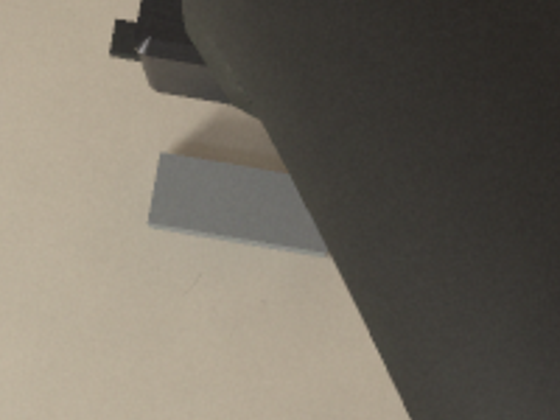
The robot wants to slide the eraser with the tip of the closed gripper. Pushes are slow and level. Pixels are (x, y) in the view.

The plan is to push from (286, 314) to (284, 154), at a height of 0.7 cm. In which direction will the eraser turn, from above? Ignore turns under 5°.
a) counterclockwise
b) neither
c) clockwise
a
